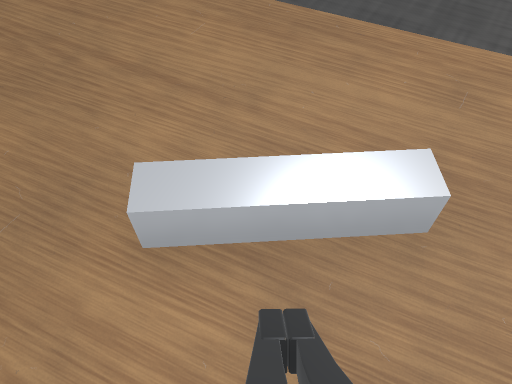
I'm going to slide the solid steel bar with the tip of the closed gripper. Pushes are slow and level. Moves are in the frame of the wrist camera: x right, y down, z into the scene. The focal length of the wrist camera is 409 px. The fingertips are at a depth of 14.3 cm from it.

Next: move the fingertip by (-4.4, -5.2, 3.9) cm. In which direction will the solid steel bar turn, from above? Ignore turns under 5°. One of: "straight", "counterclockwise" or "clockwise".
clockwise
